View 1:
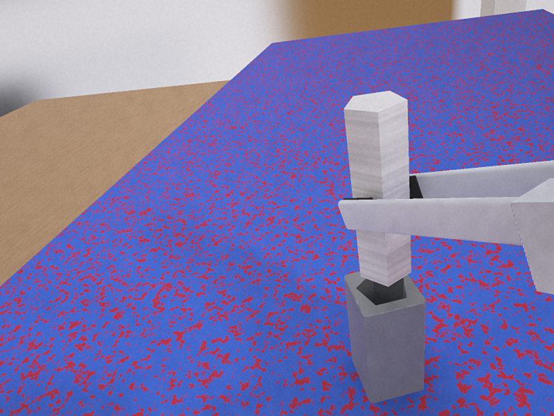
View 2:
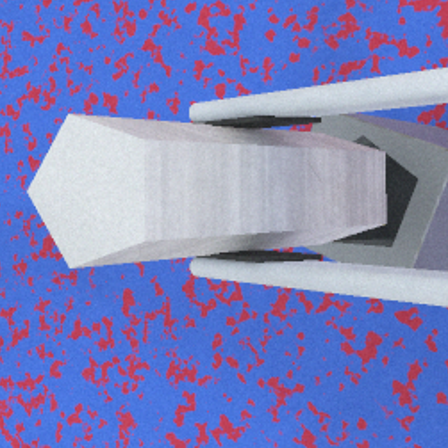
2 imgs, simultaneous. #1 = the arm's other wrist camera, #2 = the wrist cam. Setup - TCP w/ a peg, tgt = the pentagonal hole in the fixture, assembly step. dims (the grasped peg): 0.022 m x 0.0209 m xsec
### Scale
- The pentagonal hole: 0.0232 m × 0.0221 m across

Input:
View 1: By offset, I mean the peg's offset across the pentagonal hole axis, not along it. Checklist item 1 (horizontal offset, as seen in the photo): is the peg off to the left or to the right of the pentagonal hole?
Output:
Right
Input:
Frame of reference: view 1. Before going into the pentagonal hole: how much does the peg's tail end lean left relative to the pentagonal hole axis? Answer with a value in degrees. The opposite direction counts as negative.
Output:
+1
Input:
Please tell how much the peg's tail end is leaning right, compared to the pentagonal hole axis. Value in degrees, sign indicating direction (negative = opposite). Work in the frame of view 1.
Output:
-1
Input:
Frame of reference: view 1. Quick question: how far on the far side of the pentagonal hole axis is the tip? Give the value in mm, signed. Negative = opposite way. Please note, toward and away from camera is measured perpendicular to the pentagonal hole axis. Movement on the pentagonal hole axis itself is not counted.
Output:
+0.5
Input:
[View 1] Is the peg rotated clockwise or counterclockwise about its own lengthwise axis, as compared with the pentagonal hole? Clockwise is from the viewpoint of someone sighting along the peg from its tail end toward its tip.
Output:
counterclockwise
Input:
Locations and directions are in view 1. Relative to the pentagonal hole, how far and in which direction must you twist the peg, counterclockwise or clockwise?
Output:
Twist it 21° clockwise.
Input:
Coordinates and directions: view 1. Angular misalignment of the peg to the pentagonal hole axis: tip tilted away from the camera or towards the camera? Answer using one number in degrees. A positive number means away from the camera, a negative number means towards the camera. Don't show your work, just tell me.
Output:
+1
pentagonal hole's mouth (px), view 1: (382, 287)
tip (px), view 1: (384, 269)
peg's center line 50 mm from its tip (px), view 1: (378, 170)
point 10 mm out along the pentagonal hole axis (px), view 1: (382, 270)
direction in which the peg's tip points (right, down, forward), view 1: [0.18, 0.84, 0.51]
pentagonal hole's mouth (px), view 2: (359, 195)
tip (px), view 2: (338, 188)
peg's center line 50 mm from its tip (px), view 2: (197, 189)
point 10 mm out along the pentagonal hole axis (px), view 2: (337, 194)
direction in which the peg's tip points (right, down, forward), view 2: [0.69, -0.02, 0.73]
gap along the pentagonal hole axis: 10.4 mm
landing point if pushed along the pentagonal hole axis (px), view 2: (361, 189)
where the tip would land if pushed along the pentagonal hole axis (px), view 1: (385, 286)
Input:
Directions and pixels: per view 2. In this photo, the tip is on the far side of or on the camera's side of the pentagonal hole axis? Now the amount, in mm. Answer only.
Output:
camera's side, 0.3 mm
